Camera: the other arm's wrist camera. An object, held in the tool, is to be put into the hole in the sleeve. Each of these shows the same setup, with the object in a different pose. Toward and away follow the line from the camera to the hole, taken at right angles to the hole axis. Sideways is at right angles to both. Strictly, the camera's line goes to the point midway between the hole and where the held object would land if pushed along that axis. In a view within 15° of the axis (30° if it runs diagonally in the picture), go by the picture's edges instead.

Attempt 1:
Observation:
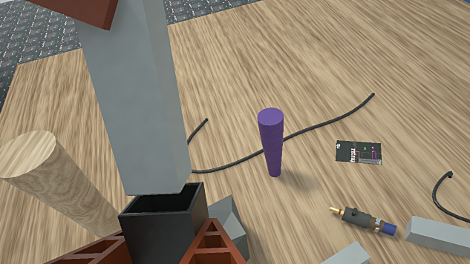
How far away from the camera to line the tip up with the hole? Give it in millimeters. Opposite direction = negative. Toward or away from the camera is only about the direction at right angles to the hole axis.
0.0

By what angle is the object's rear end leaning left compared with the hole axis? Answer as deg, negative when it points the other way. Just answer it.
0

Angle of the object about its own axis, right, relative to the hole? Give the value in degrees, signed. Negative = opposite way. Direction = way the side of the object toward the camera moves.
0

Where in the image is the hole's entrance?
[164, 196]

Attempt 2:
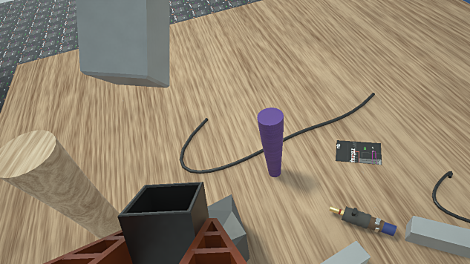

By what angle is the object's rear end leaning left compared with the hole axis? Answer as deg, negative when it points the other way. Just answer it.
-12

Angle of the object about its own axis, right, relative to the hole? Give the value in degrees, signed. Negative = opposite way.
-1

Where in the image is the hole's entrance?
[164, 196]

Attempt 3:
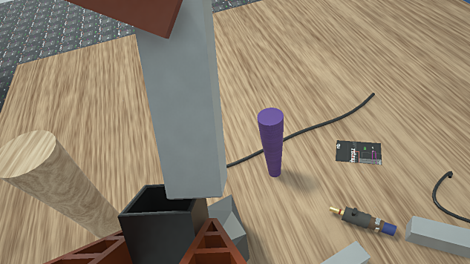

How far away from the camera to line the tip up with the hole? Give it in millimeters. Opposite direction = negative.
4.7

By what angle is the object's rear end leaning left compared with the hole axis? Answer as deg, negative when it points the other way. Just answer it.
-1

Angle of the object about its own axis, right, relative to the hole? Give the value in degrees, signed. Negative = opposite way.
0

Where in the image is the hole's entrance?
[164, 196]

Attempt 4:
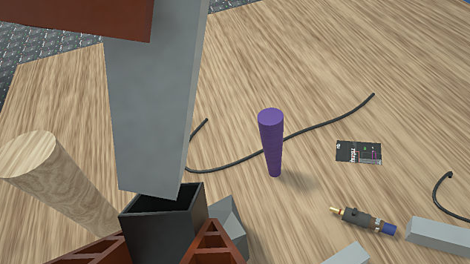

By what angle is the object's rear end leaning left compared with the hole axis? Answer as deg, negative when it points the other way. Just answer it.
-10

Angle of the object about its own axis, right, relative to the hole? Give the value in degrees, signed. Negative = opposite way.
2

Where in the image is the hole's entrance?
[164, 196]

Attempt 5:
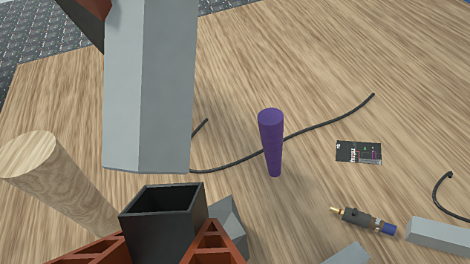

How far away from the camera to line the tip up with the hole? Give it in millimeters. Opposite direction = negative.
10.0

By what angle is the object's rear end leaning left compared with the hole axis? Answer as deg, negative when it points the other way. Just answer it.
-15

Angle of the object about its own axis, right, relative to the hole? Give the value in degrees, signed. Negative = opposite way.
-33

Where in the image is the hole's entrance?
[164, 196]

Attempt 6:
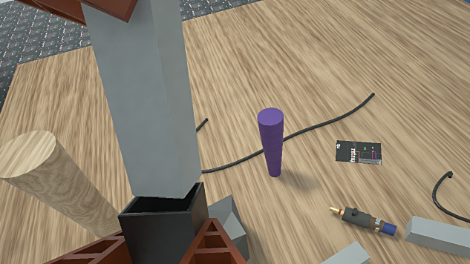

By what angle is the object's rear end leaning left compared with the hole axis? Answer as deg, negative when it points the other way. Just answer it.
-1

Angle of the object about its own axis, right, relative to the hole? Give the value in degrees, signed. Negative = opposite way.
-8

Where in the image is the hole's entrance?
[164, 196]

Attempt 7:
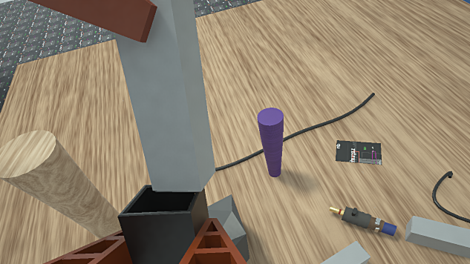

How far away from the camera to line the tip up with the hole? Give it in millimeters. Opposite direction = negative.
-4.8

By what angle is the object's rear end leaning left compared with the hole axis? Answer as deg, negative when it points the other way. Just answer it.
0

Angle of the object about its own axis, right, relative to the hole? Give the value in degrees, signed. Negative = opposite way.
-8

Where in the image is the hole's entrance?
[164, 196]

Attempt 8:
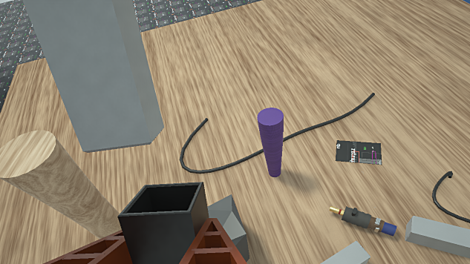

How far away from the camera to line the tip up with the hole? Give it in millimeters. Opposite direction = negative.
7.8

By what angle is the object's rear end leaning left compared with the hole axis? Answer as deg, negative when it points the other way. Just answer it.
3

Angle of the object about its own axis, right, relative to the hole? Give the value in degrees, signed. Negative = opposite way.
6

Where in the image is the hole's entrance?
[164, 196]
